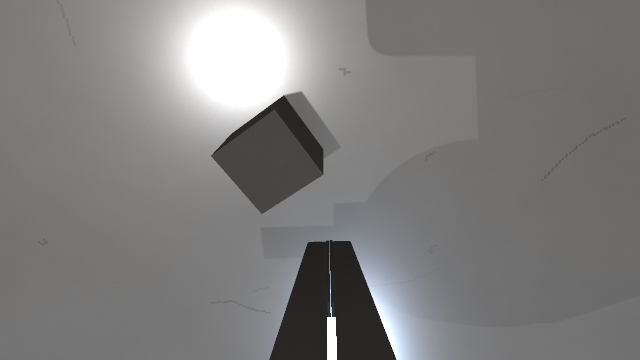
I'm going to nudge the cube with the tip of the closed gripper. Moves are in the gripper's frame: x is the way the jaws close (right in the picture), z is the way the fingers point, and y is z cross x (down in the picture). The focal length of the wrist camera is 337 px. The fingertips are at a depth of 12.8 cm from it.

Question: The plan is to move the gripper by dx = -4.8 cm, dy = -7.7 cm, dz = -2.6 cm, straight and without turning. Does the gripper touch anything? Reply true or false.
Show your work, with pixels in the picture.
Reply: Path of the gripper's tip: (329, 247) to (106, 25)
Height above the table: 0.5 cm to 3.2 cm
After 2.7 cm, a finger hits the cube at (261, 213).
Answer: true
